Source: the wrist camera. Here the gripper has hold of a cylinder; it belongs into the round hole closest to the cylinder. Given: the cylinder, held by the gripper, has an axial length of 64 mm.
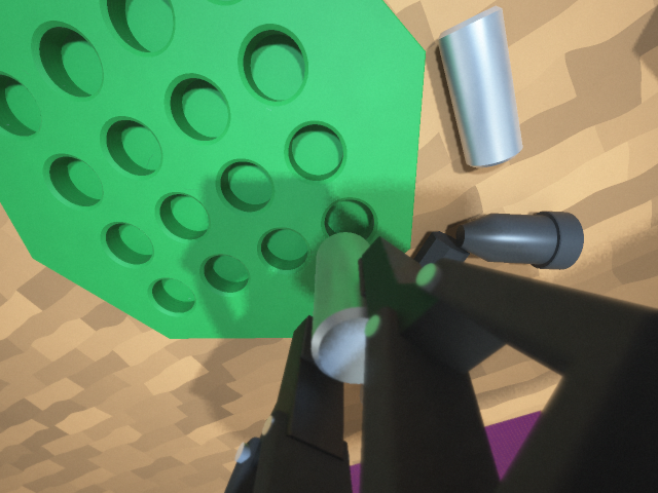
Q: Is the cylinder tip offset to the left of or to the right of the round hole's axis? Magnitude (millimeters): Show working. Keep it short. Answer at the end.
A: Tip at (344,257), round hole at (349,224)
Gap along the axis ≈ 38.5 mm
Pushed straight in, it lands at (344,224)
Its miss has a component of 4.8 px left
Scale that way ≈ 1.74 px/mm
Offset = 4.8 / 1.74 = 2.8 mm
=> Left, 2.8 mm
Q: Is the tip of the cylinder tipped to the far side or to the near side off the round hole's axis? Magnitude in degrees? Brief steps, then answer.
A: Tip at (344,257)
50 mm back along its center line: (354,321)
If it were straight, that would be at (344,334)
The difference has a component of 12.3 px to the near side
At about 2.39 px/mm, that's 12.3 / 2.39 = 5.1 mm
Its back end leans asin(5.1 / 50) = 6° that way, so its tip points to the far side
=> Far side, 6°
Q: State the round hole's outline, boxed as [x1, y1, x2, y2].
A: [324, 200, 374, 246]
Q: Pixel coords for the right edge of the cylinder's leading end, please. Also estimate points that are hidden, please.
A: (368,256)
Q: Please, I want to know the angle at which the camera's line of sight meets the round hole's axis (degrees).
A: 24°
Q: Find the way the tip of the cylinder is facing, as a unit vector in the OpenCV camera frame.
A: [-0.02, -0.37, 0.93]
